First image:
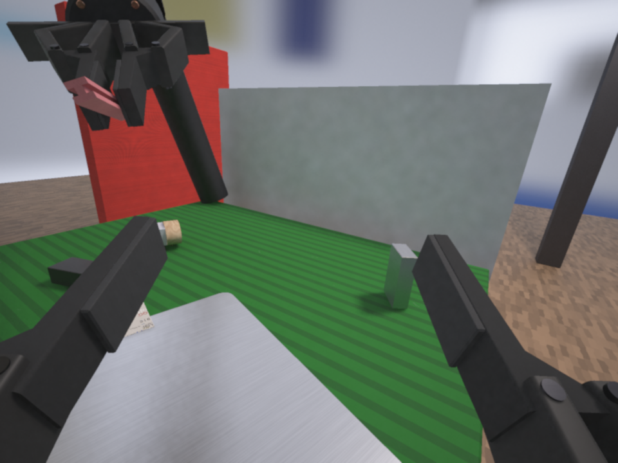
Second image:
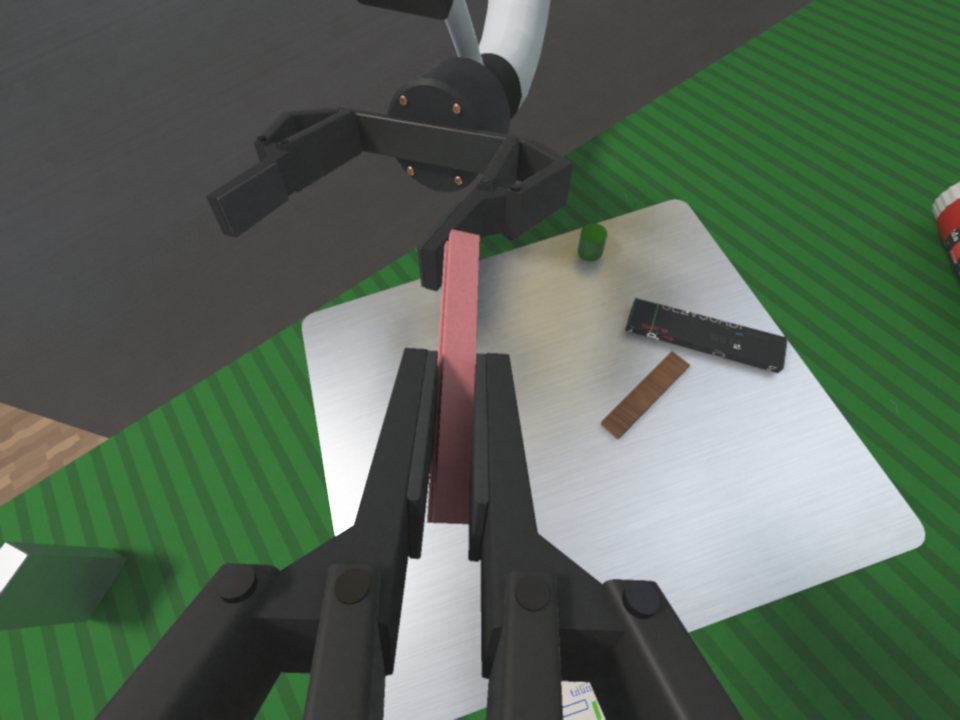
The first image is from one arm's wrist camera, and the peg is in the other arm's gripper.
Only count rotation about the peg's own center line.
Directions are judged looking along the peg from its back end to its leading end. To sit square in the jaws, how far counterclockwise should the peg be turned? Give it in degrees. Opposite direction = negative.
+14
